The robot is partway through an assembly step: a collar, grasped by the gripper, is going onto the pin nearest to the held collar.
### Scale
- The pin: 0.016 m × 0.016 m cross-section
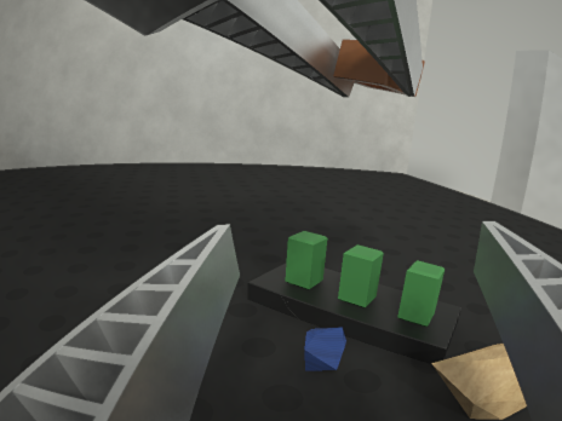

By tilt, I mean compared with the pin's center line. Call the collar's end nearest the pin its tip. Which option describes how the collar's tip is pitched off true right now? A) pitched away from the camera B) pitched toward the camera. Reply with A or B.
A
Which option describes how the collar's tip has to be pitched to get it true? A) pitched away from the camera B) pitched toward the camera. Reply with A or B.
B
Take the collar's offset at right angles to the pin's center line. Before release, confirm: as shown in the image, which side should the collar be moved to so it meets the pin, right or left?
Right
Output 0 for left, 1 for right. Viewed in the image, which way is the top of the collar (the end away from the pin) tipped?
1
